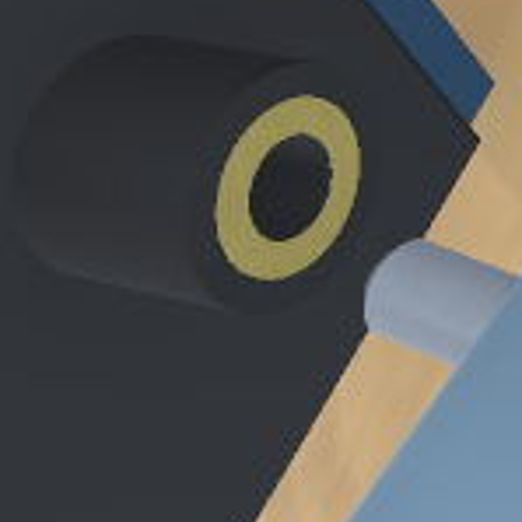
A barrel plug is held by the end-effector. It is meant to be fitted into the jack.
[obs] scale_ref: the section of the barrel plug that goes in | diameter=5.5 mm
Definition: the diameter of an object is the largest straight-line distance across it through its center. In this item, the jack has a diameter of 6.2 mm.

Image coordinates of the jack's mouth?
(291, 187)
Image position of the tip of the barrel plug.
(389, 281)
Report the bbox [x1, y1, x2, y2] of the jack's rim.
[248, 133, 331, 241]
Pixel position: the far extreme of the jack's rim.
(328, 196)
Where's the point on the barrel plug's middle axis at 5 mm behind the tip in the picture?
(464, 311)
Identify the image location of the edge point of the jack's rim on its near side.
(252, 178)
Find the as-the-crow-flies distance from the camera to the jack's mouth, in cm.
10.0 cm
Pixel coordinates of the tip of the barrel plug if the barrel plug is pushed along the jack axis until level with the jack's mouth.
(273, 256)
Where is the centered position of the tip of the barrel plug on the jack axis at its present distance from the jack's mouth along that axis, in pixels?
(407, 210)
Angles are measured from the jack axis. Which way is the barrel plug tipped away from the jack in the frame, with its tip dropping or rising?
rising
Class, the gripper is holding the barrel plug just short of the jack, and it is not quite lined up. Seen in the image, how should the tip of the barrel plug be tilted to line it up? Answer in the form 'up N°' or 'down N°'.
down 8°
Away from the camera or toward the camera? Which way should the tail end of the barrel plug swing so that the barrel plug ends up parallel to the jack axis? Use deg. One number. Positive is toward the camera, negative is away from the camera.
3
